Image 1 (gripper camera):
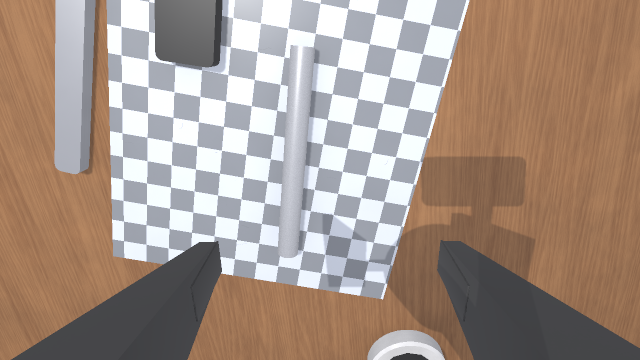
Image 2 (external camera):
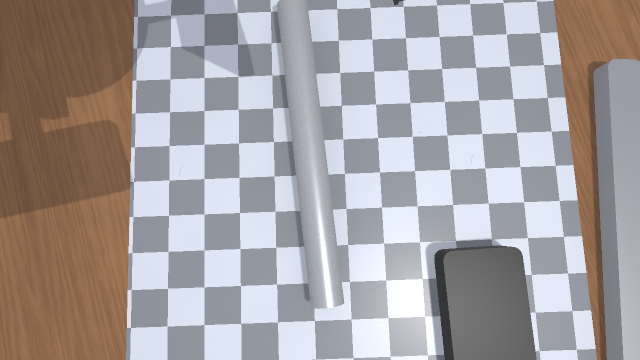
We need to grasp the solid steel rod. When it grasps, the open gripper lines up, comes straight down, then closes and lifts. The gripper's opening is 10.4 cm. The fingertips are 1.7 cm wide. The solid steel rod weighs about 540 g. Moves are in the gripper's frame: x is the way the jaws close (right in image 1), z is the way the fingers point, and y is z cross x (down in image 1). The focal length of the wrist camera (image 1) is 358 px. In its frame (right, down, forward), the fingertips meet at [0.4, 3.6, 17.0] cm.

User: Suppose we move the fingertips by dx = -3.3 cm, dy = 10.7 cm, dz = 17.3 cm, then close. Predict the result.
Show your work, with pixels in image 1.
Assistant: Open fingertips: [246, 255] and [346, 255]
Their height above the table: 1.1 cm
Way in: clear.
The fingers overlap it by 1.0 cm from their tips.
Width at the pads: 2.0 cm
Once gripped, the pads press on it head-on.
Weight: about 540 g
Center of mass: [294, 160], 9.9 cm horizontally from the middle of where it's gripped
That's more twist than the pads can resist.
Answer: It swings in the fingers, since they grip too far from its center of mass.

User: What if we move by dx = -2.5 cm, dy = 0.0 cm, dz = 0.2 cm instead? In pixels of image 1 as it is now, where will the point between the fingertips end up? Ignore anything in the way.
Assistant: [277, 254]

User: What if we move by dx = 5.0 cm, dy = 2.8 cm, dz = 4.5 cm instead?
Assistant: [409, 255]
